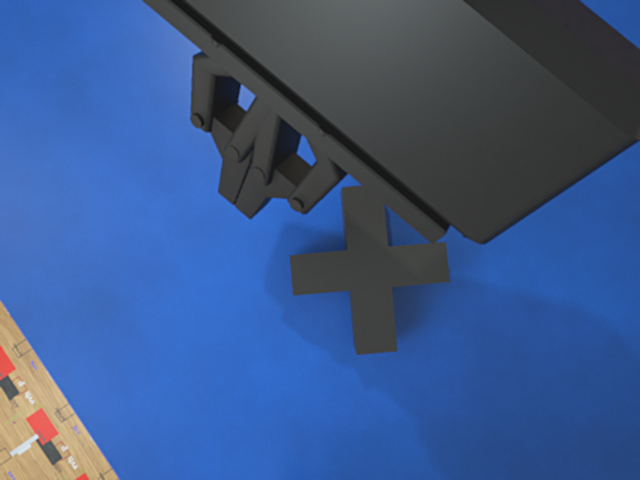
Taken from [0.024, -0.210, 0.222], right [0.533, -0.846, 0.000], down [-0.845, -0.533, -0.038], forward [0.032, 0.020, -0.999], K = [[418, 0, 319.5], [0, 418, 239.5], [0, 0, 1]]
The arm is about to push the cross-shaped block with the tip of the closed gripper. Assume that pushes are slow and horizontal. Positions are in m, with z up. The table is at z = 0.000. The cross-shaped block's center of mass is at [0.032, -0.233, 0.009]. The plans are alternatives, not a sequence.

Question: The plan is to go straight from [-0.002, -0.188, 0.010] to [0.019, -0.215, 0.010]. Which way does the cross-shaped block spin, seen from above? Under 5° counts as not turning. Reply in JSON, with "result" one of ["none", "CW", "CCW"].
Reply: {"result": "none"}

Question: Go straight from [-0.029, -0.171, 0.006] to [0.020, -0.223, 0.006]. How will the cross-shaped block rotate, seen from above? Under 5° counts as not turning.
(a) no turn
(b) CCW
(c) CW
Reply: a

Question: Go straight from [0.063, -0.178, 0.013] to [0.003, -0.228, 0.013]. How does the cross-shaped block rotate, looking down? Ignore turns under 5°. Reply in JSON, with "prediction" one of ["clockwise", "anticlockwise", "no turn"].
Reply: {"prediction": "anticlockwise"}
